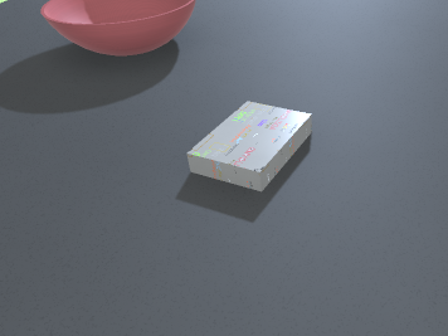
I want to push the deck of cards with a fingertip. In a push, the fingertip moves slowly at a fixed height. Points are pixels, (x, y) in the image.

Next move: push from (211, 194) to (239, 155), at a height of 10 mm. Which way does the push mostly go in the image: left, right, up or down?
up

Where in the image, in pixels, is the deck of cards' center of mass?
(253, 141)

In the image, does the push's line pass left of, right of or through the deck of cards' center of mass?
Through it

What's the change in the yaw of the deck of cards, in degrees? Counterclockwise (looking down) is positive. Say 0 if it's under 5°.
0
